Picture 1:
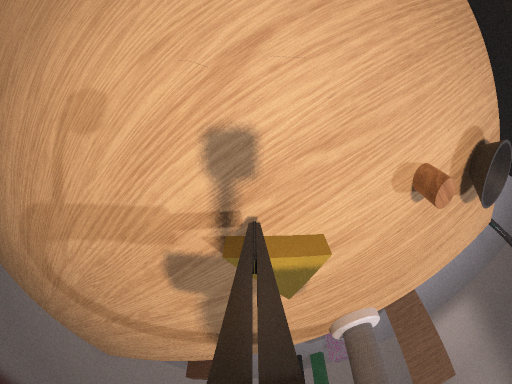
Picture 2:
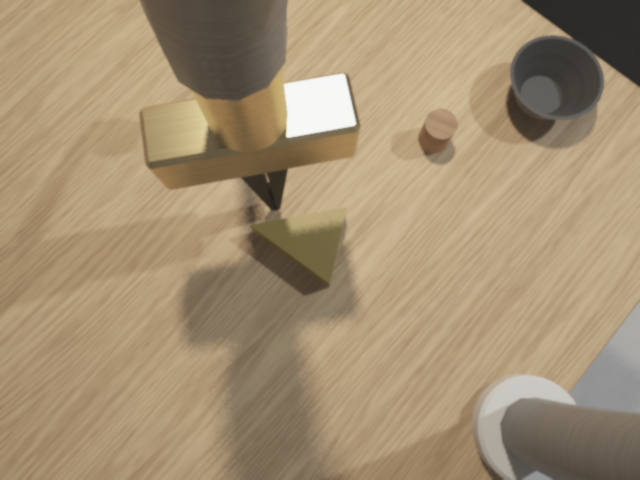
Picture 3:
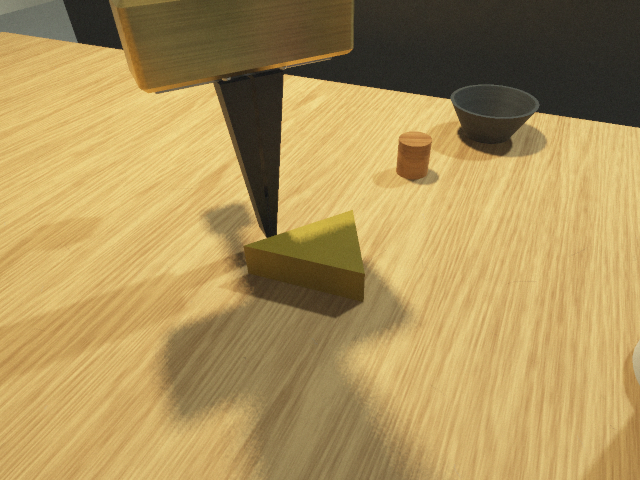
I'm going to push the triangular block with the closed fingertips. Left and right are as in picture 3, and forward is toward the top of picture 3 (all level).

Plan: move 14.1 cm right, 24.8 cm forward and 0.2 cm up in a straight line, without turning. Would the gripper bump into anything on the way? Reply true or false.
false
